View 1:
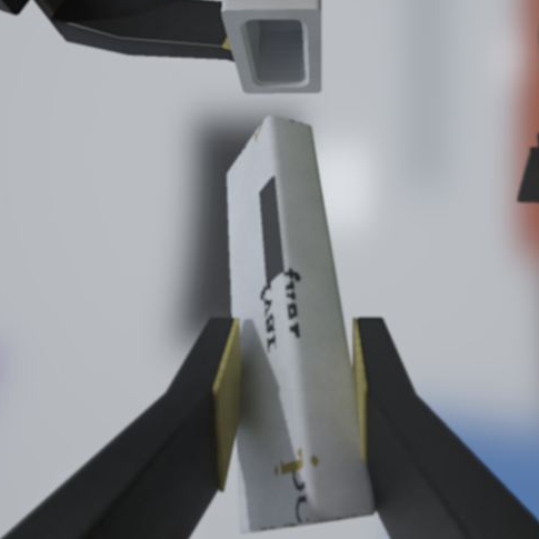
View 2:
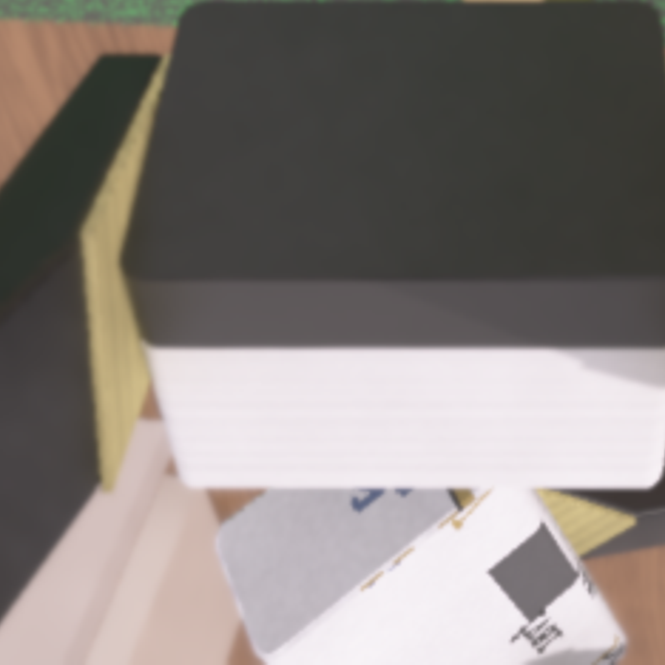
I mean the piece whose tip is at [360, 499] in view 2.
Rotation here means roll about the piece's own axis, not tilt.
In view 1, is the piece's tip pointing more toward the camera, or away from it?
away

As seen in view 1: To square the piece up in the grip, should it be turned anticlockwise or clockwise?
anticlockwise

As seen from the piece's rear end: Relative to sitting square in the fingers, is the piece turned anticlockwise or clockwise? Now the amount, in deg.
clockwise, 30°
